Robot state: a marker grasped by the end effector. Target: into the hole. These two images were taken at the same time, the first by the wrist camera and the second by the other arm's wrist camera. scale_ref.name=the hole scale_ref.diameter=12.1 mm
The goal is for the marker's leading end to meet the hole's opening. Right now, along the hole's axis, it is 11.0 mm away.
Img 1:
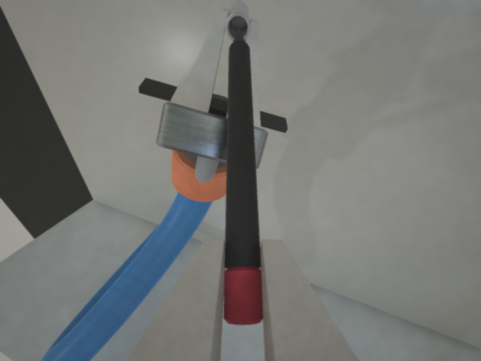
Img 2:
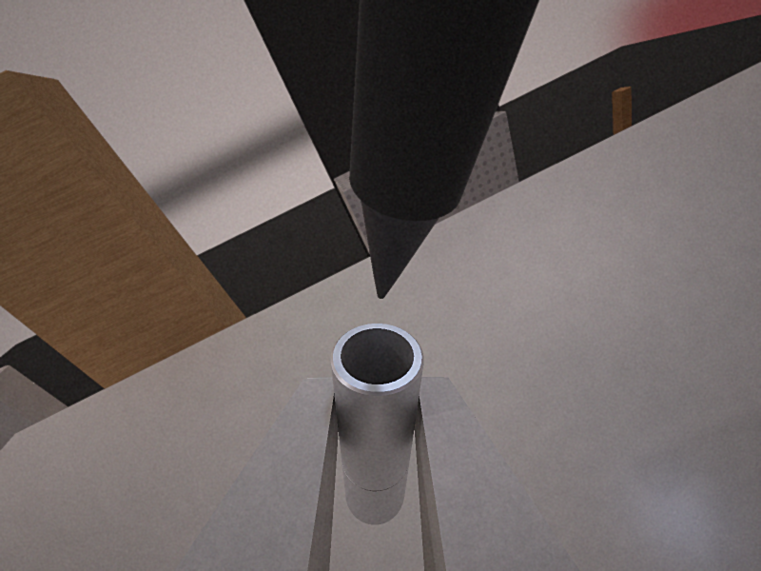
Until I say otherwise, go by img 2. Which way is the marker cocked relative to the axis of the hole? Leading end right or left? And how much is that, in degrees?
6.4 deg left
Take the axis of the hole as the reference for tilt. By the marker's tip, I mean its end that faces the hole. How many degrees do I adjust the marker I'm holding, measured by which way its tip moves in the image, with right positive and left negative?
6.4°
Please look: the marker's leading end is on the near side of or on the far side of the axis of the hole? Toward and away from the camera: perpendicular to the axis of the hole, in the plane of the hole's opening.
Far side
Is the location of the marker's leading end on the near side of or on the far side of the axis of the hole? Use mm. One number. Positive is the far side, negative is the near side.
2
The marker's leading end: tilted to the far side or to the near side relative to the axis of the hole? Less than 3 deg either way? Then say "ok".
Far side
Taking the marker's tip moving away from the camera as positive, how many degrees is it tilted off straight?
16.3°
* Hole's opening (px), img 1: (237, 28)
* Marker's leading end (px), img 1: (239, 29)
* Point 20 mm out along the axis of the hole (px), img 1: (237, 36)
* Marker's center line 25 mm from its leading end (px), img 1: (239, 57)
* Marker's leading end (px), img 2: (381, 295)
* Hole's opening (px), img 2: (377, 354)
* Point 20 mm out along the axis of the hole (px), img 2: (379, 248)
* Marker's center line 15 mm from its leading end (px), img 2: (397, 219)
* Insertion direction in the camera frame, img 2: [-0.02, 0.80, 0.60]
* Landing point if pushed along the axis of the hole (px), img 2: (379, 346)
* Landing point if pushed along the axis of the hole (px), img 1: (239, 25)
